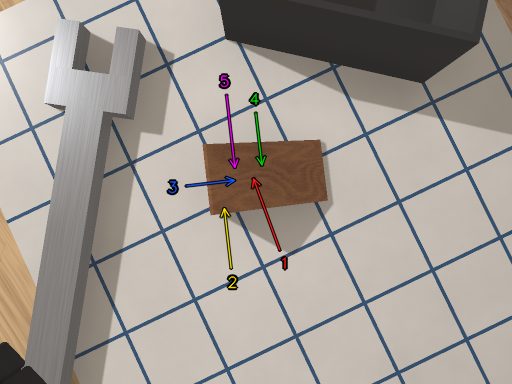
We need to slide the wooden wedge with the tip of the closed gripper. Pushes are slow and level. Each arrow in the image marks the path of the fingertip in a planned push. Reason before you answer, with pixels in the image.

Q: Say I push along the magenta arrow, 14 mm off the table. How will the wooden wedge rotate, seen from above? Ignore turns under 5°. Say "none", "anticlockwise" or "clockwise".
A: Center of mass: (253, 177)
Path: (226, 95) to (234, 167)
Looking along the push, its line passes 11 mm right of the center of mass.
Pushing on the right turns it counterclockwise.
Answer: anticlockwise
